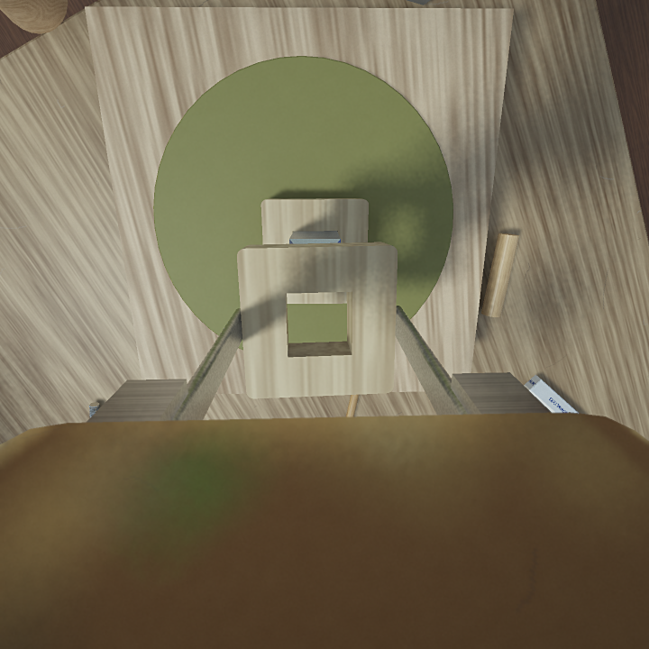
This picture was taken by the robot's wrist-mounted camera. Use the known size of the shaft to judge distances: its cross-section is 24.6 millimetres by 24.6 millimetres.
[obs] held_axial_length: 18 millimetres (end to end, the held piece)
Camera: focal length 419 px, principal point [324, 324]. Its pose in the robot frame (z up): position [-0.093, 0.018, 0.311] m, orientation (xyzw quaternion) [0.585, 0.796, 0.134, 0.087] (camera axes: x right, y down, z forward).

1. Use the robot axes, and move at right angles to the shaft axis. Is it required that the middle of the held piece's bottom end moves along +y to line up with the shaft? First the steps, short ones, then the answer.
Move right ≈ -0.8 mm, along [-0.30, 0.95, 0.00]
Move toward the bottom of the picture ≈ -15.1 mm, along [0.95, 0.30, 0.00]
y: -0.8 × 0.95 + -15.1 × 0.3 = -5.3 mm
Answer: no

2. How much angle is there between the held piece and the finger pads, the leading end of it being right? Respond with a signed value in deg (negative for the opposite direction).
-3

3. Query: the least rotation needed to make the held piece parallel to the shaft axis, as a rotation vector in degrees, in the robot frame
[2, 4, 0]

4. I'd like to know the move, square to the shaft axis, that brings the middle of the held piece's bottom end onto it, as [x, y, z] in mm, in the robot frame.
[-14.1, -5.3, 0.0]

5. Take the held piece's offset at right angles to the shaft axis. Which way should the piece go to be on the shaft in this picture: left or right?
left

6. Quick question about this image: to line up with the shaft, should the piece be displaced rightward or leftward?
It should be displaced leftward.

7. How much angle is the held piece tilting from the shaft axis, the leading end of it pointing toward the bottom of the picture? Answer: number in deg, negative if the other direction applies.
+3

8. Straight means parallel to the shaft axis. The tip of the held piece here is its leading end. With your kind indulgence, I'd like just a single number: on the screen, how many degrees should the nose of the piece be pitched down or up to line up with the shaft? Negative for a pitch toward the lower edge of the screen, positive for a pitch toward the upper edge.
+3°

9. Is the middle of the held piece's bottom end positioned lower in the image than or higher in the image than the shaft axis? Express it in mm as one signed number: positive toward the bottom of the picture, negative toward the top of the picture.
+15.1

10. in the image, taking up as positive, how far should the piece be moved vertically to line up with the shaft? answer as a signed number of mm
+15.1 mm

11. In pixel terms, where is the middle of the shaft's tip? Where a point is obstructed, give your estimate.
[315, 265]

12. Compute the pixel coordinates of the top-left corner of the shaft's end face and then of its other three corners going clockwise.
[293, 243], [336, 243], [336, 285], [294, 286]

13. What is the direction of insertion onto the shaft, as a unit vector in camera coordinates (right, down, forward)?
[-0.02, -0.31, 0.95]

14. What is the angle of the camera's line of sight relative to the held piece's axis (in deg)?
14°

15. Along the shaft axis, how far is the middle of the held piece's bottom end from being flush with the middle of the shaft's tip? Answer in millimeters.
Unclear when looking along the axis: roughly 28 to 49 mm. A look from the side would help.
